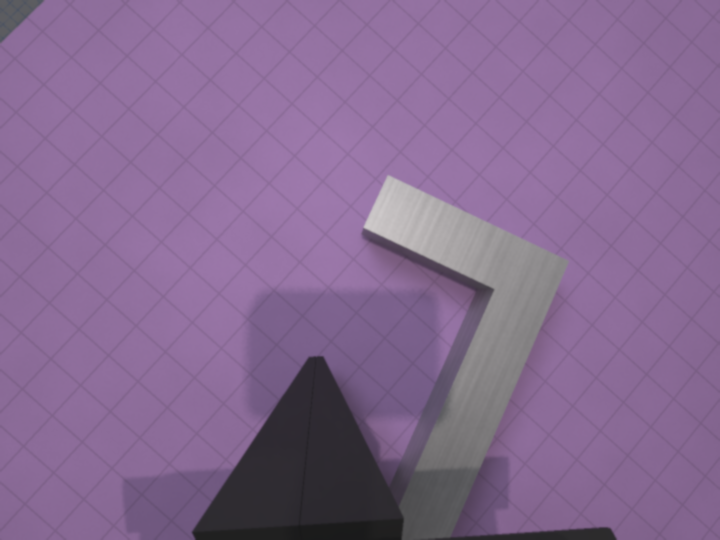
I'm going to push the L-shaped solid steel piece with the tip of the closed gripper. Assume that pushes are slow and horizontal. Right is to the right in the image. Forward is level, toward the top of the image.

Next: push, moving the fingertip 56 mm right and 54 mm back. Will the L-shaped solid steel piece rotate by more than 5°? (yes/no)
yes
